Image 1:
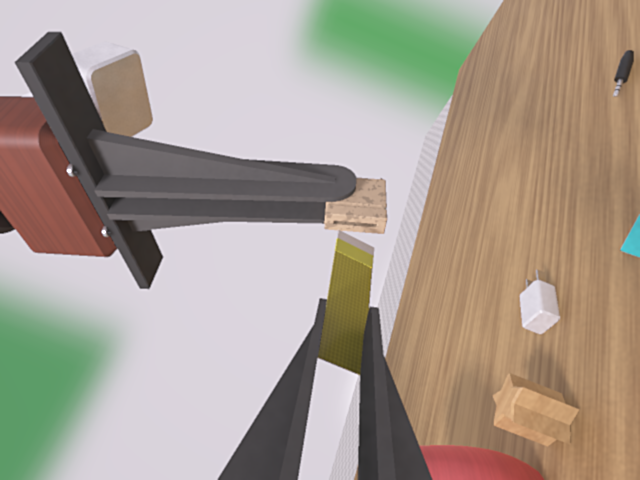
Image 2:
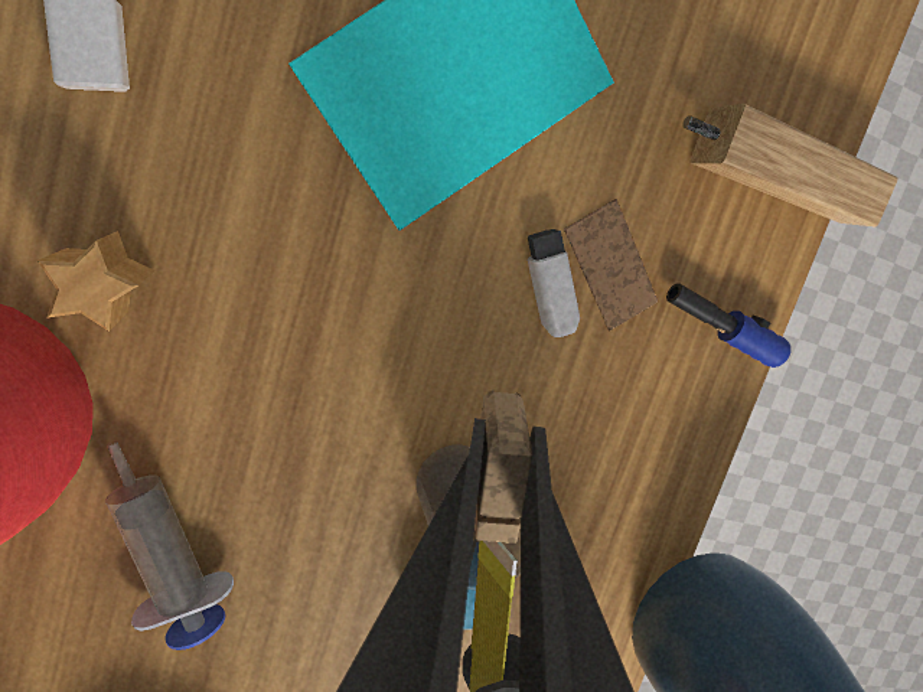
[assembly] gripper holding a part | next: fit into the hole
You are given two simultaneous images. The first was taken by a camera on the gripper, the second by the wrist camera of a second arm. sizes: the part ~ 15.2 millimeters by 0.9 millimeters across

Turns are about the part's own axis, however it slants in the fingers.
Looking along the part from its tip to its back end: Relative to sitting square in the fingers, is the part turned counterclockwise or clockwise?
counterclockwise

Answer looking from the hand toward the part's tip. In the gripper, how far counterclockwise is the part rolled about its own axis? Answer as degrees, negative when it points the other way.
-24

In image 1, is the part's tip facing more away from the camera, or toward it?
away
